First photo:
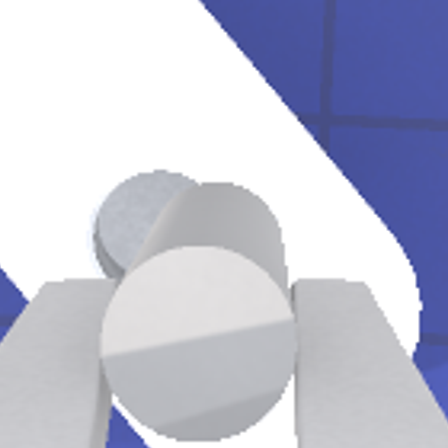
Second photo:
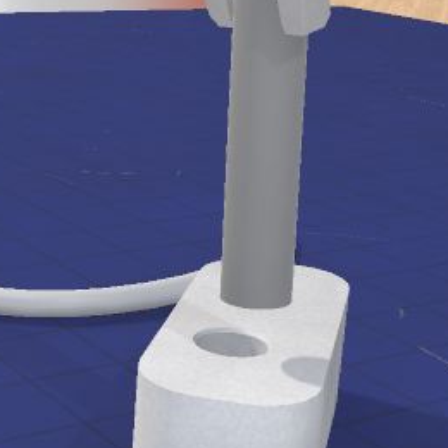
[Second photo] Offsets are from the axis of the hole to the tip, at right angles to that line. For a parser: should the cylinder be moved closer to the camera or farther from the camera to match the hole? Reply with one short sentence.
It should be moved farther from the camera.

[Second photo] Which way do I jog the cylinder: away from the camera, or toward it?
away

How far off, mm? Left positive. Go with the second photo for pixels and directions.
-3.3 mm

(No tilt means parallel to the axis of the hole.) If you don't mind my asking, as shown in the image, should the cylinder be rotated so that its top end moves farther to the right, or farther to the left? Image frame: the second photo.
Its top end should move 2° farther to the right.

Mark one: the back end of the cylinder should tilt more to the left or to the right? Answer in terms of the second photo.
right

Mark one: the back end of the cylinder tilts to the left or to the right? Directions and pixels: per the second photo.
left

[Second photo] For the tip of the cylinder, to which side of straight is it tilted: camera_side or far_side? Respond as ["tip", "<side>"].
["tip", "camera_side"]

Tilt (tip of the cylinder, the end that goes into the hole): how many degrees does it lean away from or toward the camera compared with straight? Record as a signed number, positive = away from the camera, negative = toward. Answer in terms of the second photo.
-2°

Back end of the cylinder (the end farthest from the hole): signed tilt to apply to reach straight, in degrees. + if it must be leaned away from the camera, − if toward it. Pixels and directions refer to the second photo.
-2°
